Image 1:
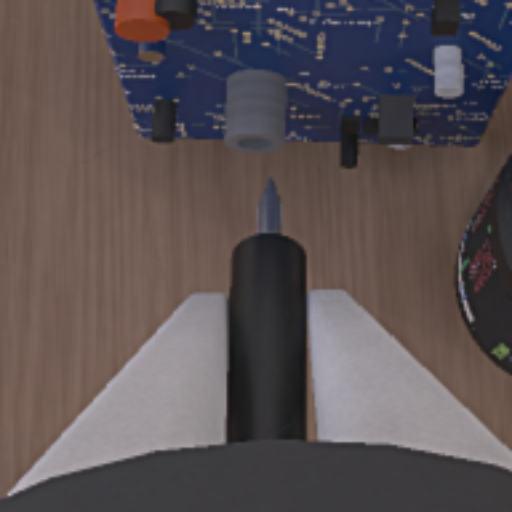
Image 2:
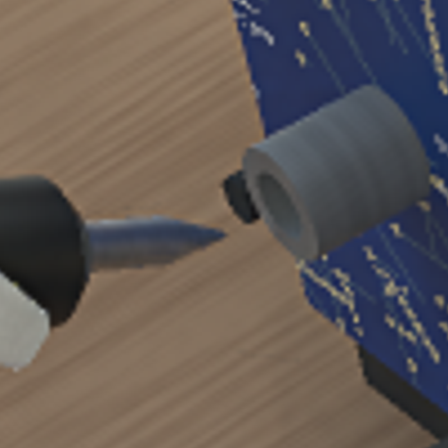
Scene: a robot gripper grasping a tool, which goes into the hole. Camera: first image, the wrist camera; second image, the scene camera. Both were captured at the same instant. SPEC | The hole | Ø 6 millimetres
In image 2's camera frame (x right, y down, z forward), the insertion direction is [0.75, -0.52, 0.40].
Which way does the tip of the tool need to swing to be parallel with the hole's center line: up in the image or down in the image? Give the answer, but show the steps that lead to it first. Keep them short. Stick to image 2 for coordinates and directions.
Tip at (223, 234)
10 mm back along its center line: (116, 244)
If it were straight, that would be at (117, 293)
The difference has a component of 42.9 px up in the image
At about 13.25 px/mm, that's 42.9 / 13.25 = 3.2 mm
Its tail end leans asin(3.2 / 10) = 19° that way, so its tip points down in the image
=> up
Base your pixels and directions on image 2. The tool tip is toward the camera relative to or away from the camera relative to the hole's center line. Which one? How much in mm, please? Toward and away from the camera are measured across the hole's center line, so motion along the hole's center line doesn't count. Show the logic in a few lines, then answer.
Image 2: tip at (223, 234), hole at (279, 205)
Image 1: tip at (270, 178), hole at (254, 143)
Let g be the gap along the axis, d the offset away from image 2's camera, and s the offset downward in image 2
s ≈ -0.1 mm
In image 2 it looks 5.0 mm out along the axis: 0.94 g + 0.35 d = 5.0
In image 1 it looks 2.8 mm across the axis (right is positive): -0.76 d + 0.65 s = 2.8
Solving: g = 6.7 mm, d = -3.8 mm
=> toward, 3.8 mm
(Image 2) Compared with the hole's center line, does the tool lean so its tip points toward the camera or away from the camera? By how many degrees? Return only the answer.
away, 17°
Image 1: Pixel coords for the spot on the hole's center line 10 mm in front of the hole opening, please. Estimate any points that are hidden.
(252, 201)
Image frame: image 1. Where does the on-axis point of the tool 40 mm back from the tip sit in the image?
(266, 385)
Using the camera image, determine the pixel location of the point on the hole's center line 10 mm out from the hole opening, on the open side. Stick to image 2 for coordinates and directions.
(176, 262)
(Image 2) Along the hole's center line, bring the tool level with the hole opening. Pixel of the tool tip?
(293, 196)
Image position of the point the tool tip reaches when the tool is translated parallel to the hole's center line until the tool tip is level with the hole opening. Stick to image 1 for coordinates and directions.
(271, 139)
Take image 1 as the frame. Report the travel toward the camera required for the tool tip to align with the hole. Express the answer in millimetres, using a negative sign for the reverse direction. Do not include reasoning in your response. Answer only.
-2.5
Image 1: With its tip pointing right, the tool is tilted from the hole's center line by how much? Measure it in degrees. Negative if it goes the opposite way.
0
